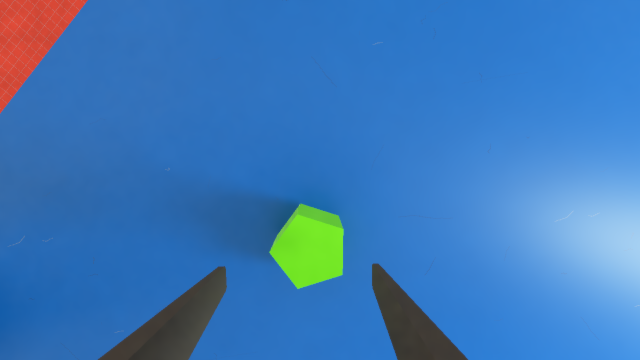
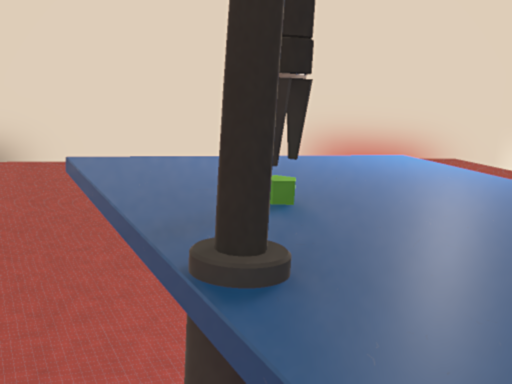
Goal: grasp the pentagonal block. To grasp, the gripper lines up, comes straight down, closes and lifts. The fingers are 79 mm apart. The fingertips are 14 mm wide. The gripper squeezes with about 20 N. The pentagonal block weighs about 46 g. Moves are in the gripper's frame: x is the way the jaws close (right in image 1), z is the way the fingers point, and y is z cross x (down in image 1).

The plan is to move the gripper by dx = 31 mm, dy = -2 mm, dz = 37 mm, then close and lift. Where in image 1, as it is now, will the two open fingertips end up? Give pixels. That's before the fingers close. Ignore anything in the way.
(291, 247) and (405, 245)

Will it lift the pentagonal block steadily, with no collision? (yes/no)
no
